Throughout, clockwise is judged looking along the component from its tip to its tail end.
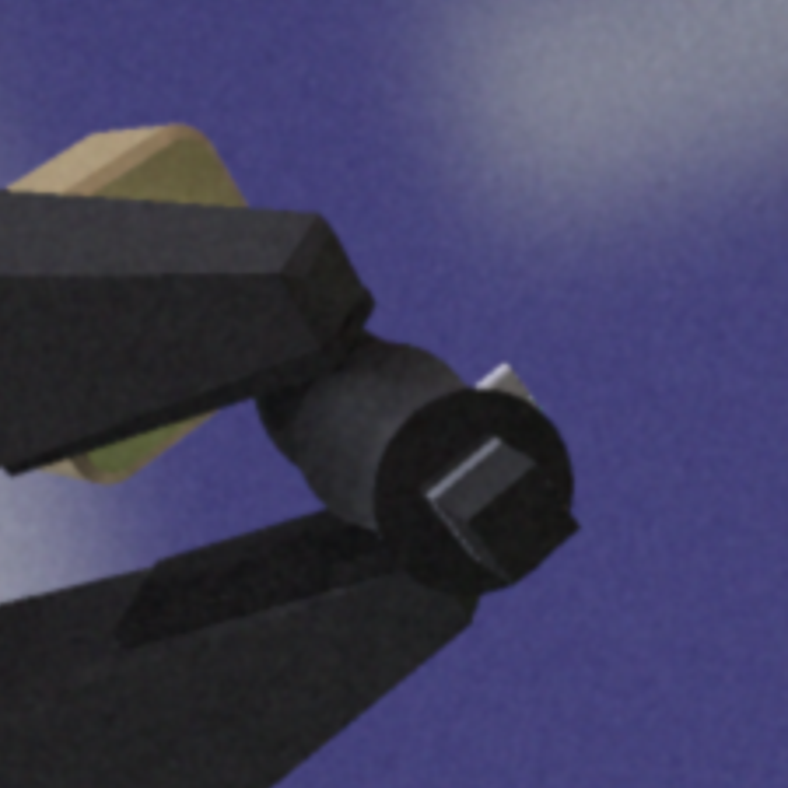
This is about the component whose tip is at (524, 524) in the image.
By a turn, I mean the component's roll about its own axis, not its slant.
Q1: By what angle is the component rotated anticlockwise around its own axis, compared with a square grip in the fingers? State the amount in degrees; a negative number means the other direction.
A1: 8

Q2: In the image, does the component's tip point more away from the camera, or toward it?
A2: Toward
